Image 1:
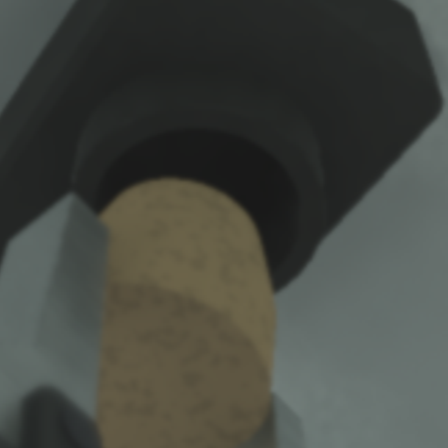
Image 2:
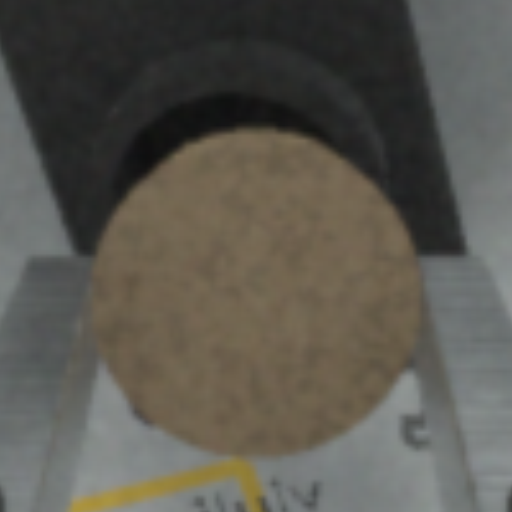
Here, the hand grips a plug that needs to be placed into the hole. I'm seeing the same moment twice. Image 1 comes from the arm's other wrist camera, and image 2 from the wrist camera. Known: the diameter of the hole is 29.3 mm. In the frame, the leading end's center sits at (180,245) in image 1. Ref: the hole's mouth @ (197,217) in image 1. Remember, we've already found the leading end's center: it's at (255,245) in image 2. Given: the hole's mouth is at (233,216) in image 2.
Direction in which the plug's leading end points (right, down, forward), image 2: [0.00, -0.26, 0.97]

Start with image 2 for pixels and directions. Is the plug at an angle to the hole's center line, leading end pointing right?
No
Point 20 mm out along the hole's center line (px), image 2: (219,282)
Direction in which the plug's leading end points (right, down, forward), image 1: [0.19, -0.69, 0.70]
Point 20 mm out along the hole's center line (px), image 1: (194,311)
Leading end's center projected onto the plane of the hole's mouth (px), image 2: (260,216)

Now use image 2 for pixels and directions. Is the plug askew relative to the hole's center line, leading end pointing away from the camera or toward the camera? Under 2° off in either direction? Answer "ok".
Away
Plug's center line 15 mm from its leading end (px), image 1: (158,323)
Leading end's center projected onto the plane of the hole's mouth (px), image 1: (182,203)

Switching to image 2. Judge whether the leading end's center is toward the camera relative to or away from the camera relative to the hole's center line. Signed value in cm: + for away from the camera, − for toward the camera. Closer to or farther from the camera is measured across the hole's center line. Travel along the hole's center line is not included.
-0.1
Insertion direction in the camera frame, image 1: [0.04, -0.66, 0.75]

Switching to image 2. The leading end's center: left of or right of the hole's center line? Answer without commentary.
Right

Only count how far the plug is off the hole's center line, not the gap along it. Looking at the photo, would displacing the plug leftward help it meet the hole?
Yes
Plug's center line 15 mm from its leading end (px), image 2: (255,278)
